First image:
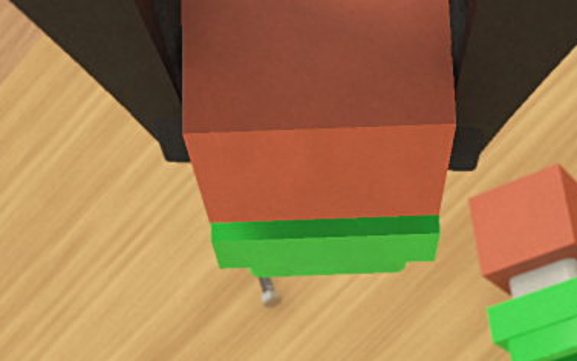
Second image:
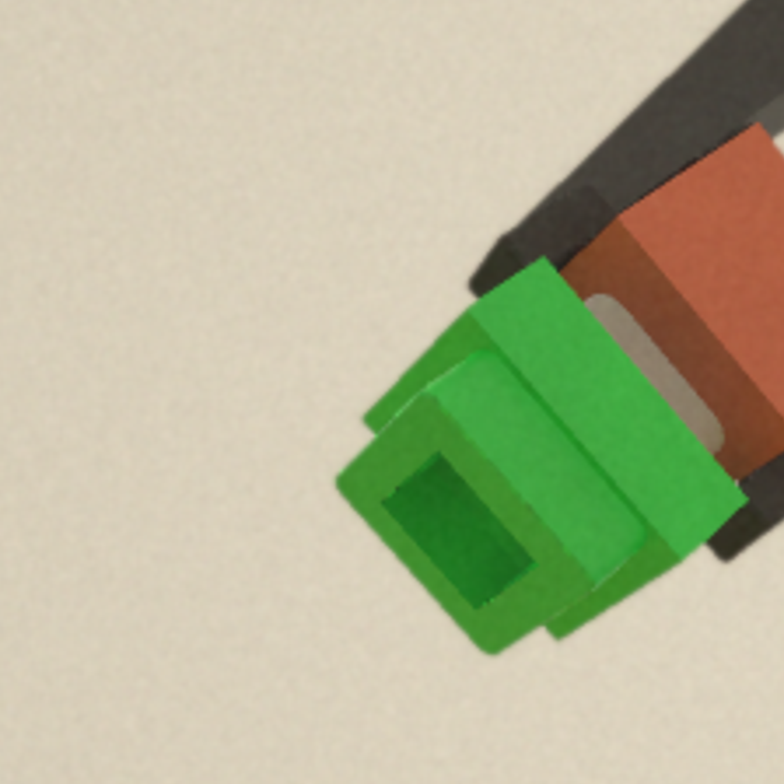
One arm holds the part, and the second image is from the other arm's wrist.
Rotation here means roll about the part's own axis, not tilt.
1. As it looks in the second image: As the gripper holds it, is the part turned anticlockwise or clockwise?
Clockwise

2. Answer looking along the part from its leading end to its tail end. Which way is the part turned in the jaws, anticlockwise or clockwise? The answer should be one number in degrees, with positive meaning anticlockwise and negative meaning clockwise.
-4

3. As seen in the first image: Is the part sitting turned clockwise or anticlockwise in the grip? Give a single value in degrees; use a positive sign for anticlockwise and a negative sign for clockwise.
4

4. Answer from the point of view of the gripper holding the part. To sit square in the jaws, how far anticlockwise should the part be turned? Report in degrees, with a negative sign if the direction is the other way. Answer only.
-4
